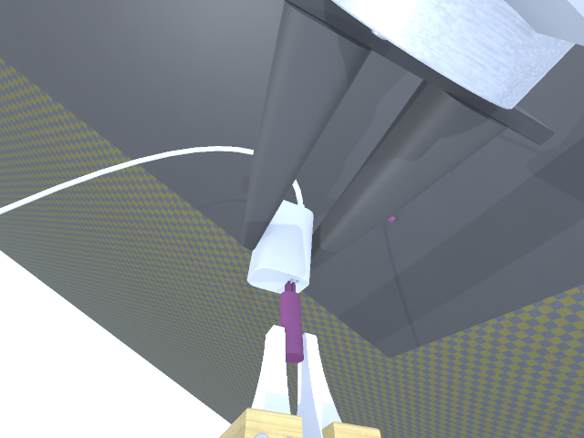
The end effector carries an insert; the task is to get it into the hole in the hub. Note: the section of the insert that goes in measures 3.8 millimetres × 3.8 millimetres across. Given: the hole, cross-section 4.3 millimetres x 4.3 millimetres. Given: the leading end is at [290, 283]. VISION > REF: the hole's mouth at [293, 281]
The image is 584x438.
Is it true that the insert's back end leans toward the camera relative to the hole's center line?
Yes
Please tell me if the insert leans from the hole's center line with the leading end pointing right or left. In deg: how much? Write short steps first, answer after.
Leading end at [290, 283]
30 mm back along its center line: [291, 341]
If it were straight, that would be at [283, 348]
The difference has a component of 7.4 px right
At about 2.39 px/mm, that's 7.4 / 2.39 = 3.1 mm
Its back end leans asin(3.1 / 30) = 6° that way, so its leading end points left
So: 6° left
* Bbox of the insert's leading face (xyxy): [284, 280, 295, 286]
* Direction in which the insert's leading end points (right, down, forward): [-0.02, -0.62, 0.78]
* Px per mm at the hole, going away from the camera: 0.9
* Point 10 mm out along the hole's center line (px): [291, 300]
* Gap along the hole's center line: 1.7 mm
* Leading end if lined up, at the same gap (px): [293, 284]
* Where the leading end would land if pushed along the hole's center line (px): [290, 280]
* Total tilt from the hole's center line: 16°
